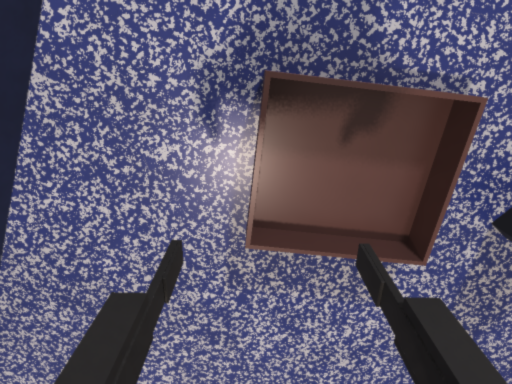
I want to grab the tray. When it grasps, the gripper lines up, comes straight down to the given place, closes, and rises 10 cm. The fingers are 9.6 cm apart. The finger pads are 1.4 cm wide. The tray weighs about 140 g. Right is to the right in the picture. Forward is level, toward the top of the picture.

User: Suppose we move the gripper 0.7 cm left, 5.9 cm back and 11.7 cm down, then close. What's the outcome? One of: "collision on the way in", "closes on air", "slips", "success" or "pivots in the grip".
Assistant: collision on the way in

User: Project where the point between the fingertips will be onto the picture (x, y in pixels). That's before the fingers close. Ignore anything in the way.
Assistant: [257, 238]

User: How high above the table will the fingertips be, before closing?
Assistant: 1.1 cm

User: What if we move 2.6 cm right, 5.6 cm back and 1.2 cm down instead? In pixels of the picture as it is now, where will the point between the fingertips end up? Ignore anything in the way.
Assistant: [308, 316]

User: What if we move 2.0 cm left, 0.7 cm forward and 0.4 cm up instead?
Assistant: [232, 244]
